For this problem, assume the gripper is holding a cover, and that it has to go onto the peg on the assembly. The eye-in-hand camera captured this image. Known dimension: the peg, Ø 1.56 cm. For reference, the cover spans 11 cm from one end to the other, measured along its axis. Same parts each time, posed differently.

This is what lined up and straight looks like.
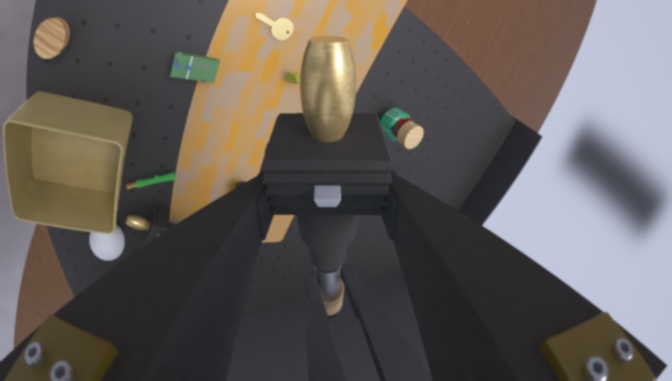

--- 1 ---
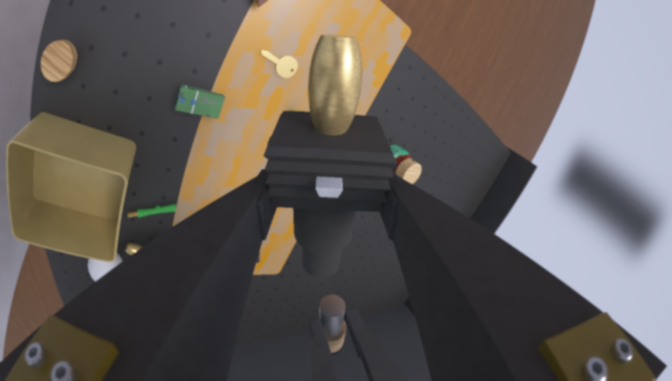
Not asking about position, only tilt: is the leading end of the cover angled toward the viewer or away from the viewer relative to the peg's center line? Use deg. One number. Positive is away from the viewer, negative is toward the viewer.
0

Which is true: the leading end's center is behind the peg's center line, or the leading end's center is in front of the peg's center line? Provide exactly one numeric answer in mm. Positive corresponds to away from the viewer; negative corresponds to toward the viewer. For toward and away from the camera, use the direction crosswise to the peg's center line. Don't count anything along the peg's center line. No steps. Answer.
10.8

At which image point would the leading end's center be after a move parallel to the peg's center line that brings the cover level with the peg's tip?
[320, 290]

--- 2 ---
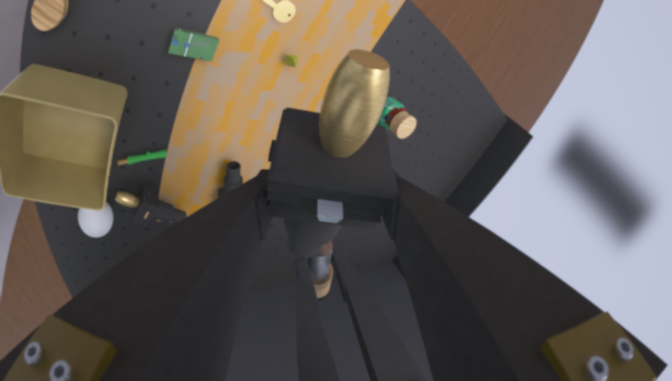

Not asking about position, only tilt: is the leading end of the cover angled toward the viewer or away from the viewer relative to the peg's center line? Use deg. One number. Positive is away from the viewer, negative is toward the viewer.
7

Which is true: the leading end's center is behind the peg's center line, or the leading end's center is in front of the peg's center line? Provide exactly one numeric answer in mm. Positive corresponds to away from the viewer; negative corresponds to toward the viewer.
-0.7

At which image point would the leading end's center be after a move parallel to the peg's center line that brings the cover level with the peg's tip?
[304, 245]

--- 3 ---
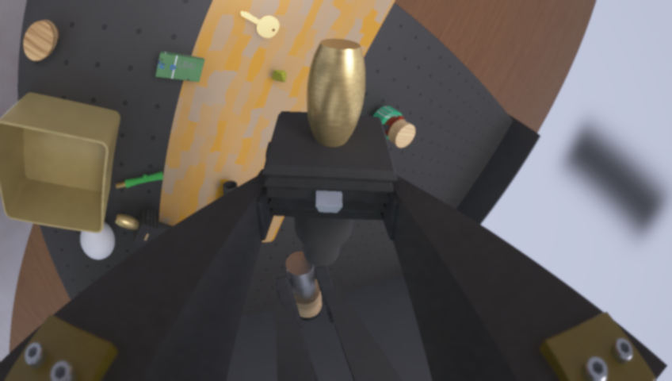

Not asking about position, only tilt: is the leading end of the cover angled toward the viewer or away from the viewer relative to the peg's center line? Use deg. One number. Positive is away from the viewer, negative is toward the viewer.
4

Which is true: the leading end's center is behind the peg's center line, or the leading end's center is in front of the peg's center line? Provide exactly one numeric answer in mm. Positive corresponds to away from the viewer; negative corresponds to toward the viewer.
5.3

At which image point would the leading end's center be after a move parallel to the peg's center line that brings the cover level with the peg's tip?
[321, 253]

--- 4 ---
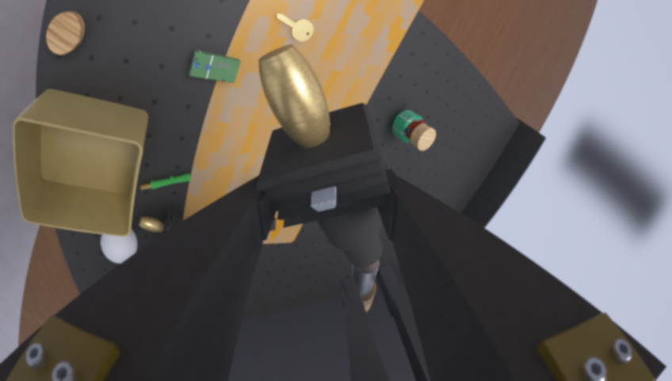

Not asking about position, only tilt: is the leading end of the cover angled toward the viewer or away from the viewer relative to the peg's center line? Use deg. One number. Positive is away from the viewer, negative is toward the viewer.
6

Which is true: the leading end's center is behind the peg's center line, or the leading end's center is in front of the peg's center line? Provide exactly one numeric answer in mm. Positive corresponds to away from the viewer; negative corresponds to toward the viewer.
-0.9

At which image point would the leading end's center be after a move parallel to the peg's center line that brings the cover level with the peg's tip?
[362, 262]

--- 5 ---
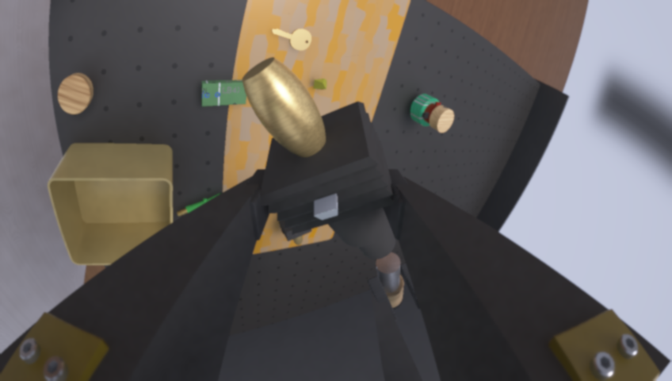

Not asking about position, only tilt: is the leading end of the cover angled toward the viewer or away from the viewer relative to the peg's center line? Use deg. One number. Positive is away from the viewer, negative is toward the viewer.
4

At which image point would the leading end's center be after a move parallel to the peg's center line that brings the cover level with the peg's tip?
[380, 263]

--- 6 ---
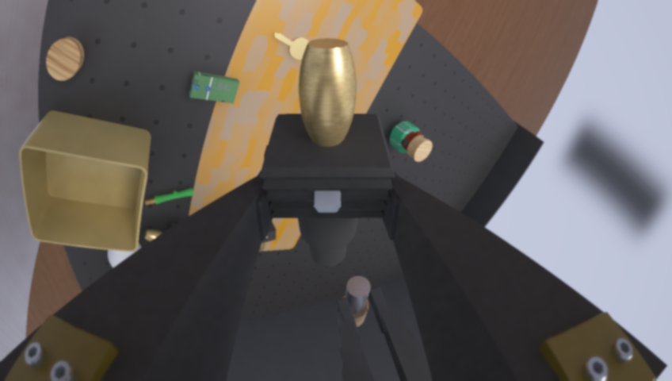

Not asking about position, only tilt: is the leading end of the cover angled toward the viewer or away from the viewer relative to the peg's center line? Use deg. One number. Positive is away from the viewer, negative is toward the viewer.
3

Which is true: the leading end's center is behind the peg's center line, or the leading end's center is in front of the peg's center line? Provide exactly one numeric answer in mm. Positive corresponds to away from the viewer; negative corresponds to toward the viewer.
4.3

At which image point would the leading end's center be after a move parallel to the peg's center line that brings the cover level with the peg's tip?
[328, 277]

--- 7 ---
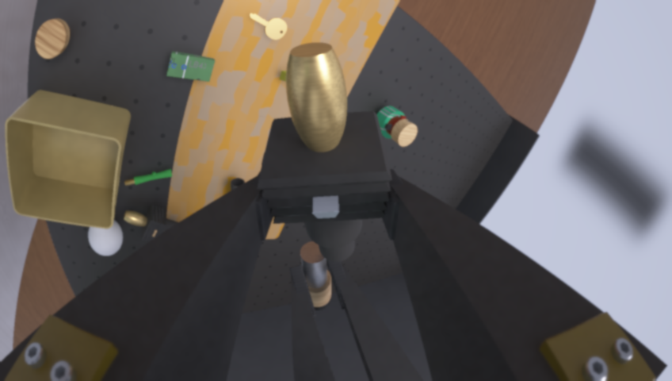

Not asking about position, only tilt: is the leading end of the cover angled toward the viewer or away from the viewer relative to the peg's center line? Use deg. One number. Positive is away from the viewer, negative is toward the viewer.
7

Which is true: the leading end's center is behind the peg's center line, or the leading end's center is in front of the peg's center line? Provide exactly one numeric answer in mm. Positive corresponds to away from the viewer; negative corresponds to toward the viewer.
-0.8

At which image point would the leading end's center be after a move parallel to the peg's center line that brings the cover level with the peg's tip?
[336, 252]
